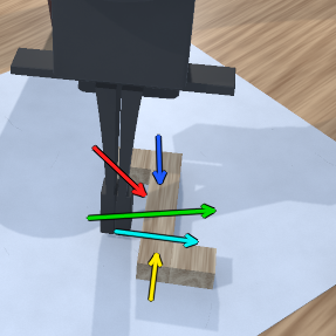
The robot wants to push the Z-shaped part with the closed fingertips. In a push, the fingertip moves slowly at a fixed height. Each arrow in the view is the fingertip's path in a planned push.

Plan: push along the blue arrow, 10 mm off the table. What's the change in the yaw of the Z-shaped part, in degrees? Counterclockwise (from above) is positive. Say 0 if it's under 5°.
0
